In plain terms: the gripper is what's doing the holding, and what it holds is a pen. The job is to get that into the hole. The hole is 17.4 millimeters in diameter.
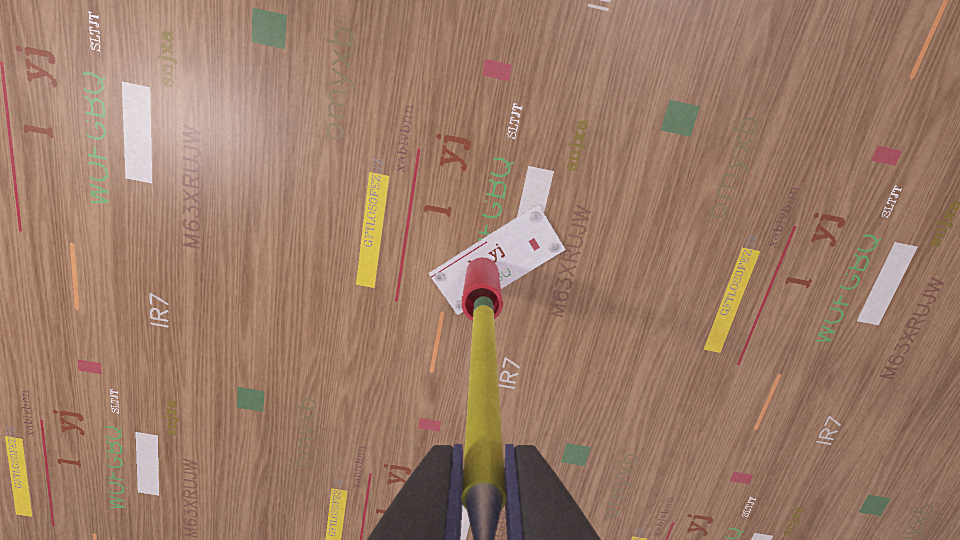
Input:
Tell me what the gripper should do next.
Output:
It's lined up and straight, so slide it straight in.
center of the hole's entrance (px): [482, 304]
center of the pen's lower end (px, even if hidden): [483, 305]
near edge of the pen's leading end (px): [483, 297]
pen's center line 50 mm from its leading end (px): [483, 349]
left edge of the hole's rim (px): [465, 304]
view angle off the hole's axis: 20.2°
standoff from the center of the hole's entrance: 0.2 mm
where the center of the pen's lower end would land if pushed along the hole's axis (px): [483, 304]
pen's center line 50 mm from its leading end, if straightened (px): [483, 349]
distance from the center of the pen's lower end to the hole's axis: 0.9 mm
